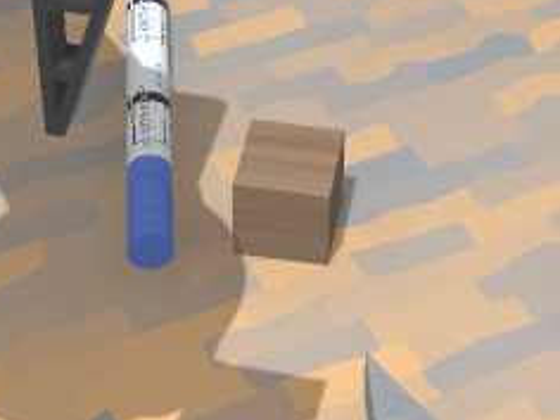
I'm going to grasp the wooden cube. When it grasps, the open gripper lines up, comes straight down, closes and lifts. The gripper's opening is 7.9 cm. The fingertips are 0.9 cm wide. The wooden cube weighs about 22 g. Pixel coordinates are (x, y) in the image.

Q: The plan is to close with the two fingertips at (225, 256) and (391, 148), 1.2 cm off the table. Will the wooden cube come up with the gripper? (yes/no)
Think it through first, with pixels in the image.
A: Way in: clear.
The fingers overlap it by 2.1 cm from their tips.
Width at the pads: 4.3 cm
Once gripped, the pads press on it about 15° from head-on.
Weight: about 22 g
Center of mass: (289, 191), 0.6 cm horizontally from the middle of where it's gripped
The pads can hold that.
Answer: yes
